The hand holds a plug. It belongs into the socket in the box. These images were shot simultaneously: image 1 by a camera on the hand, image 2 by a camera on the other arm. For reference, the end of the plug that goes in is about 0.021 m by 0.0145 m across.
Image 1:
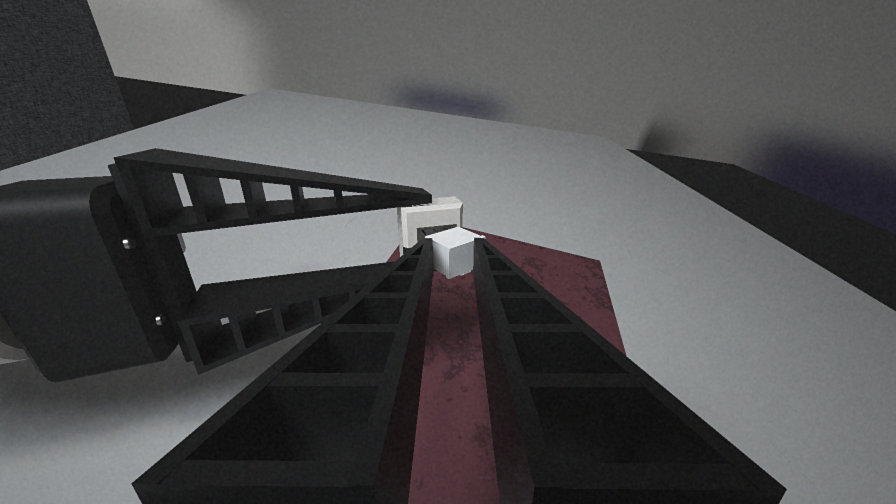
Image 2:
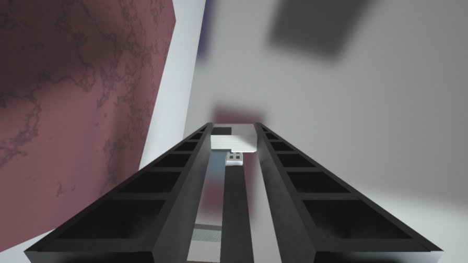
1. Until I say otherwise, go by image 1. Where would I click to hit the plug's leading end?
(441, 244)

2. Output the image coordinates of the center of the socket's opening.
(437, 239)

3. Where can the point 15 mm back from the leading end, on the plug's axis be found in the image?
(462, 254)

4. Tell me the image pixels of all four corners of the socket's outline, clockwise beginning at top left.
(416, 228), (457, 223), (456, 250), (417, 255)

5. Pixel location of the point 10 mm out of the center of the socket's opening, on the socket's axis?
(442, 246)

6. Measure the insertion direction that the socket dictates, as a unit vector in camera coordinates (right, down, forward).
[-0.30, -0.37, 0.88]

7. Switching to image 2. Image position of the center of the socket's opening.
(234, 144)

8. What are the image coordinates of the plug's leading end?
(234, 152)

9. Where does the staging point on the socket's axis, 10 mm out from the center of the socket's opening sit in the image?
(234, 154)

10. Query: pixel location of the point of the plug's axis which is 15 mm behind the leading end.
(234, 162)

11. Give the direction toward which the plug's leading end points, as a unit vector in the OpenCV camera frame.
[0.04, -0.75, -0.67]

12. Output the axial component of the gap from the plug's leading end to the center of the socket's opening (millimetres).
7.8 mm

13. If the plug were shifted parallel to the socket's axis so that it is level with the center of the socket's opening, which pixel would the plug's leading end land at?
(234, 144)

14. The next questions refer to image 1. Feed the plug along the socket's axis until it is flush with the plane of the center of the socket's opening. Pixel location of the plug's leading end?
(437, 239)

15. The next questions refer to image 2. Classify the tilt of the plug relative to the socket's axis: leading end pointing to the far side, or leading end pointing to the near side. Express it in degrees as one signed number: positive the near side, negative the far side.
23

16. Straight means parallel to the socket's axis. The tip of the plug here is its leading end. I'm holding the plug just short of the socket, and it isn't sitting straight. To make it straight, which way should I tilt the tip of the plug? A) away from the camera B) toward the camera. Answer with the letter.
A

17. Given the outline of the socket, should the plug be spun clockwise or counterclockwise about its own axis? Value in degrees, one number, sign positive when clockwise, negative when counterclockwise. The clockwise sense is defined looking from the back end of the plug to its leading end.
0

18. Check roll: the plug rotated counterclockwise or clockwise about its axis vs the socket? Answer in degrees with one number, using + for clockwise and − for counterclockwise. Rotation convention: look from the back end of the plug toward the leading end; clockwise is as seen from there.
0
